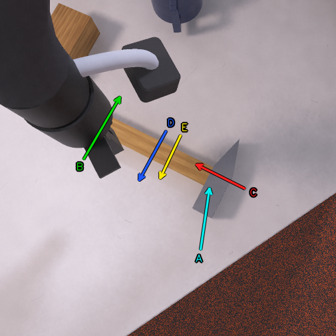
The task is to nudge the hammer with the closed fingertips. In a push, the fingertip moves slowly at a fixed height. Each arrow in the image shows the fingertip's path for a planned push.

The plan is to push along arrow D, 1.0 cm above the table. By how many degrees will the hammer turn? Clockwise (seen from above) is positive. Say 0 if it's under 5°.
-40
